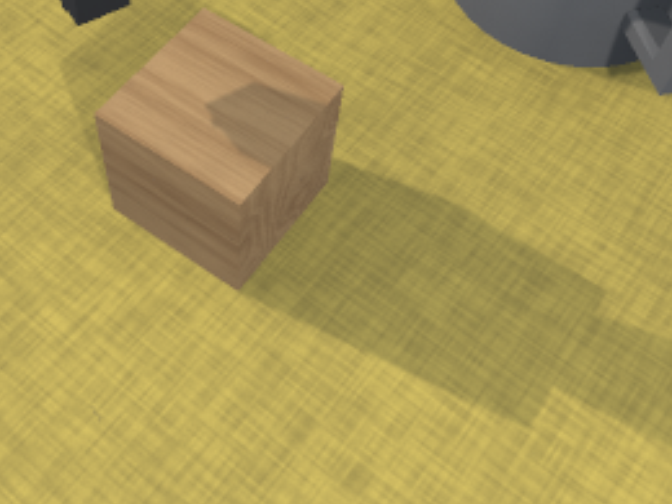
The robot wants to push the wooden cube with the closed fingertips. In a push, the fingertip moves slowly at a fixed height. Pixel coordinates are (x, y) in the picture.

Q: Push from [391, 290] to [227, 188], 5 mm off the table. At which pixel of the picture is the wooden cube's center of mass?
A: [221, 151]

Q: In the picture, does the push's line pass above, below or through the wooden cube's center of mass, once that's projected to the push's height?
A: Through it

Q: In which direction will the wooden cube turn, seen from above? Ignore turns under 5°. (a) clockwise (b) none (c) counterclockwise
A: b
